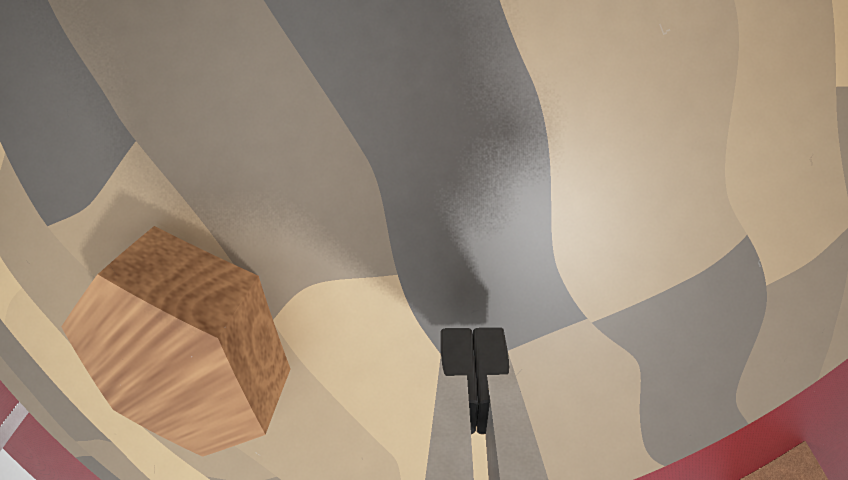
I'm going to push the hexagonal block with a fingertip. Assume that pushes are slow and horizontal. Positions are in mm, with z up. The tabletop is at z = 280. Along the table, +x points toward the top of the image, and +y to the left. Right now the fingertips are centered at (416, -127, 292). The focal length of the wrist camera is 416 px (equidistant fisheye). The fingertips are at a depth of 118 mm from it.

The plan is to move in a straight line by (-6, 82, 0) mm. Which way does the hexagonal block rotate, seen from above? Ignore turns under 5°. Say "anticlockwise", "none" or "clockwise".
none

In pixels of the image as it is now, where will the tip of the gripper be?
(219, 345)
